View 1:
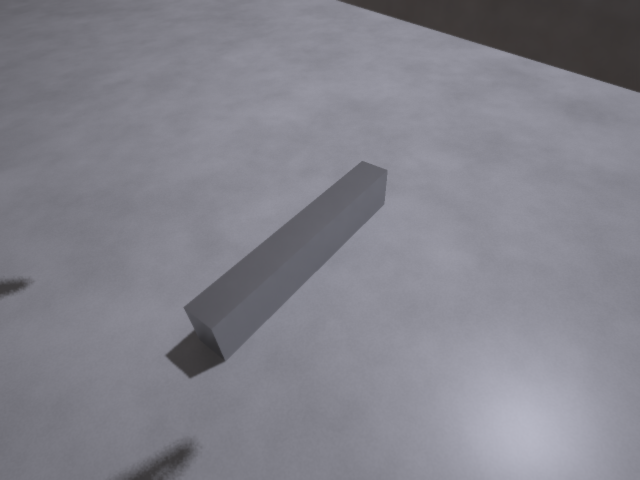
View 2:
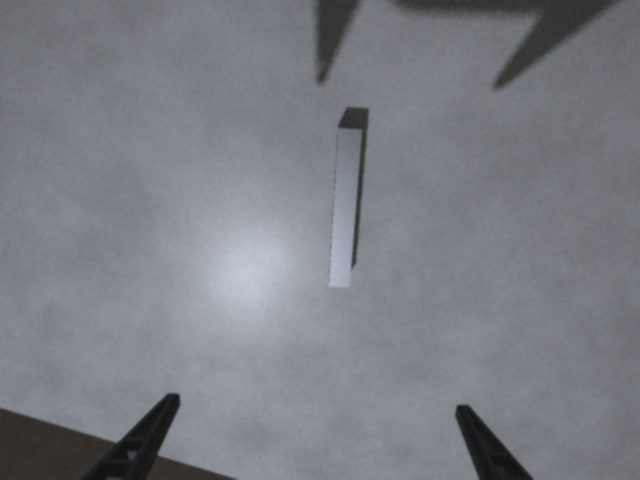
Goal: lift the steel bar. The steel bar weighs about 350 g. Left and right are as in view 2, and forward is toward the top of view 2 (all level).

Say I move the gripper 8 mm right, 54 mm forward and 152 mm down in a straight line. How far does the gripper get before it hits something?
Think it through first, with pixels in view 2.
Path of the gripper's tip: (317, 404) to (335, 173)
Height above the table: 194 mm to 42 mm
Nothing is in the way.
Answer: All the way
